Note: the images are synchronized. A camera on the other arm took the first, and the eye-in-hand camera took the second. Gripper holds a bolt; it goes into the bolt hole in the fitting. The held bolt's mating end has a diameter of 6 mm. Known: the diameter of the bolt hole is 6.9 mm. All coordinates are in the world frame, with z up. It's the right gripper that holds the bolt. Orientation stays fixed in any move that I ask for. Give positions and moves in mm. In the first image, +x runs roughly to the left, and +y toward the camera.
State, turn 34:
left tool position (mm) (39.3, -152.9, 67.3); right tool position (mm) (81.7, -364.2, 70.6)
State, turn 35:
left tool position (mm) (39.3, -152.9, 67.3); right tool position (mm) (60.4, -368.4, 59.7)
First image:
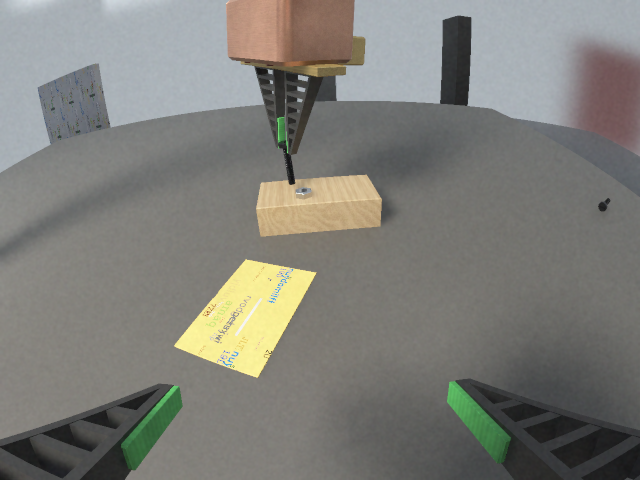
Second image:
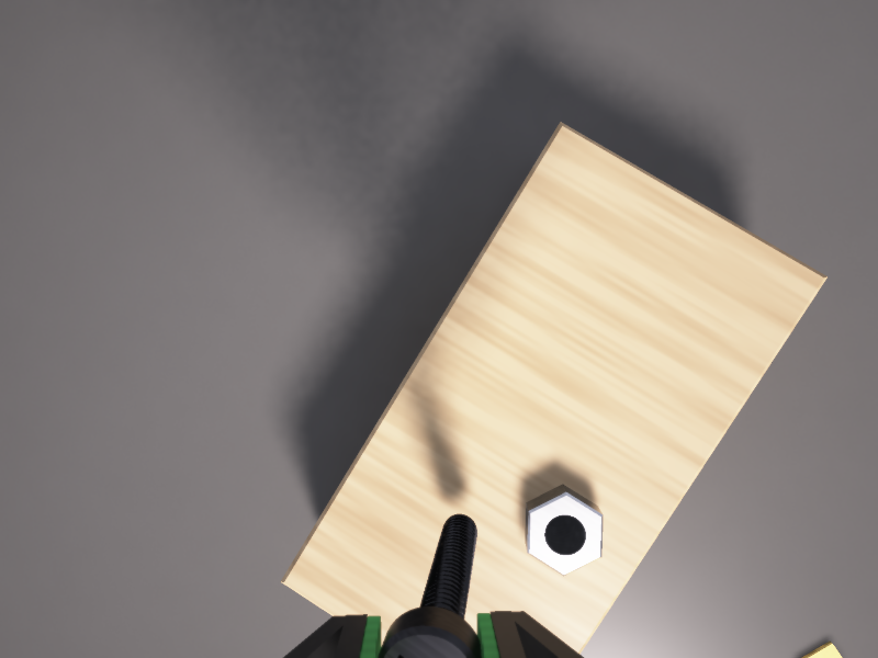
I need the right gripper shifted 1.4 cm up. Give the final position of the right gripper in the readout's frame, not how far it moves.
(60.4, -368.4, 73.7)
